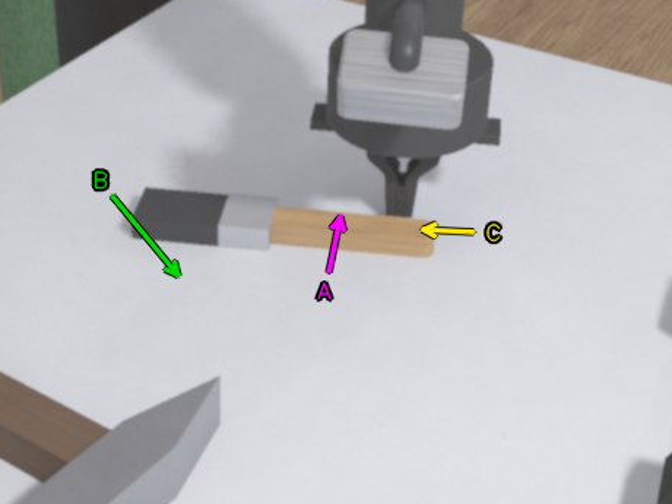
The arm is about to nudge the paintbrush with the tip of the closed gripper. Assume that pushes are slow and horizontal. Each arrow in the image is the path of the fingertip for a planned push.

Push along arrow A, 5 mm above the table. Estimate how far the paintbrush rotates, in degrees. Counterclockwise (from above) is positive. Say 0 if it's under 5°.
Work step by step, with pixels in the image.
The push goes from (329, 271) to (340, 217).
In the image, it goes mostly up.
The center of mass is at (270, 224).
The push's line passes right of the center of mass.
Pushing up, right of the center of mass, turns it counterclockwise.
Answer: 23
